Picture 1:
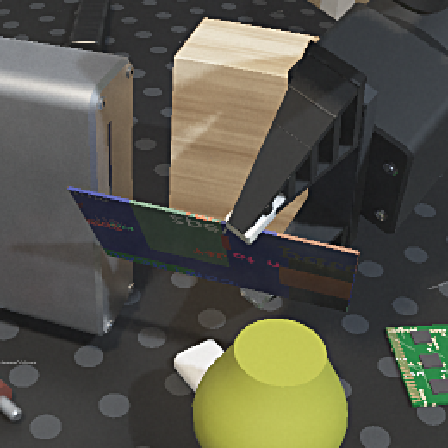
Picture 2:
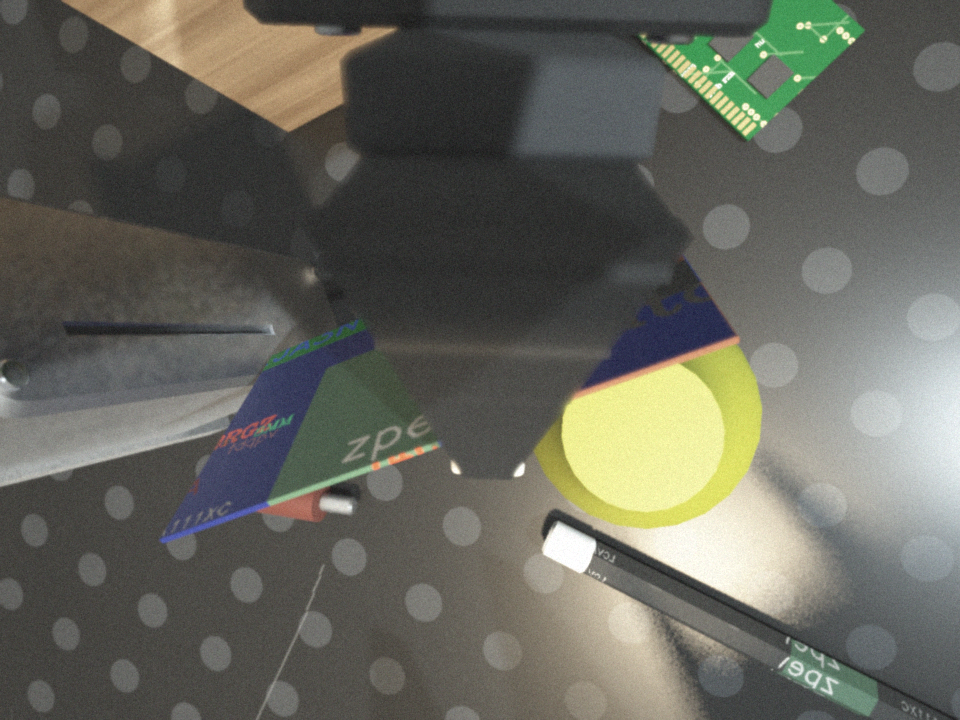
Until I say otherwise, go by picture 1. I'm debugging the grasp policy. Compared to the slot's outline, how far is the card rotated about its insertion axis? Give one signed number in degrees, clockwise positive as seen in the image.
-30°
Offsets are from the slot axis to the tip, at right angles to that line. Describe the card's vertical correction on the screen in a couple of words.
Move it up
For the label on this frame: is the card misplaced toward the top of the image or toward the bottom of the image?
Bottom
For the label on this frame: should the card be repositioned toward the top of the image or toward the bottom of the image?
Top
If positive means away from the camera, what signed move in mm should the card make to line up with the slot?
+17.0 mm
